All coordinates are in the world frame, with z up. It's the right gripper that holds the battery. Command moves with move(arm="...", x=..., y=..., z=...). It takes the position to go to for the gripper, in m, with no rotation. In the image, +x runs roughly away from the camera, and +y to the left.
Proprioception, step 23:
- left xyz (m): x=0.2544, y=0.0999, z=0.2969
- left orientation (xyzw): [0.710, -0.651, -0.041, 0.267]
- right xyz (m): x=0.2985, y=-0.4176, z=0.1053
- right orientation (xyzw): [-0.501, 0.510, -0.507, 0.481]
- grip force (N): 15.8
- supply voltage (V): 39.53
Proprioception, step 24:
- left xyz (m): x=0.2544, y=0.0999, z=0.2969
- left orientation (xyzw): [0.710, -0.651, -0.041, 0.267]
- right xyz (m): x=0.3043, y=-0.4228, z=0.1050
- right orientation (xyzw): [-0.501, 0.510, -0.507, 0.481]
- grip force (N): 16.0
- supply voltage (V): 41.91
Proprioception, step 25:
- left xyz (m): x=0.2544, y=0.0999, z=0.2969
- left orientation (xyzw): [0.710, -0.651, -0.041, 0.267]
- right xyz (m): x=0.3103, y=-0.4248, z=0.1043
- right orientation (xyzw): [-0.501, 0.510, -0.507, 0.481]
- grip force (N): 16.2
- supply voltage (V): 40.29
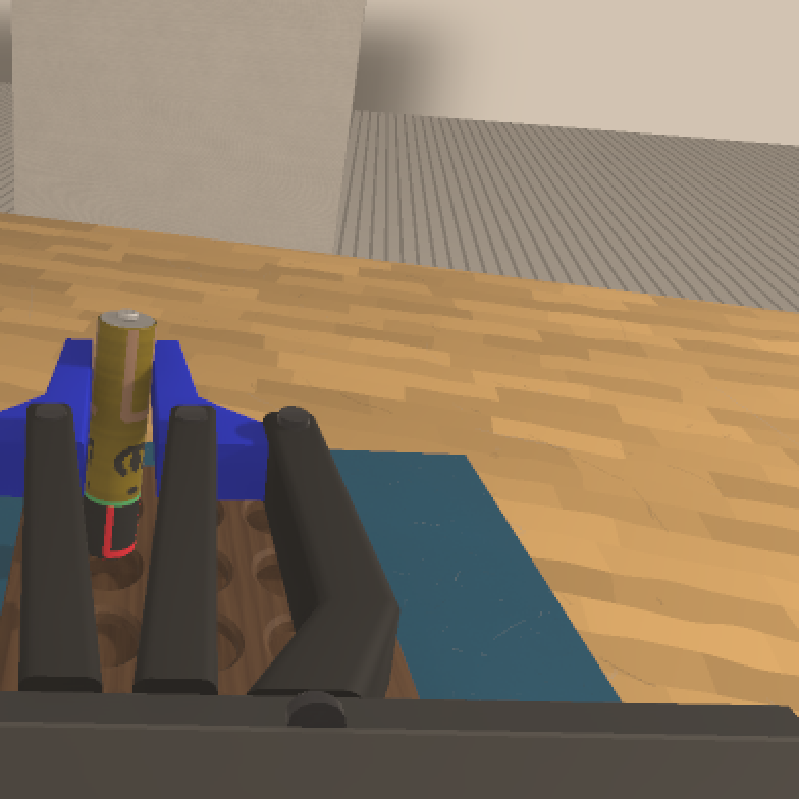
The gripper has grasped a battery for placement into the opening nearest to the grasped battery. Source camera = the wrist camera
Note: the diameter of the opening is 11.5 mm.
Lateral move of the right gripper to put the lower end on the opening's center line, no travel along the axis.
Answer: move(arm="right", x=0.3079, y=-0.4251, z=0.1043)
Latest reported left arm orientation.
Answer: [0.710, -0.651, -0.041, 0.267]
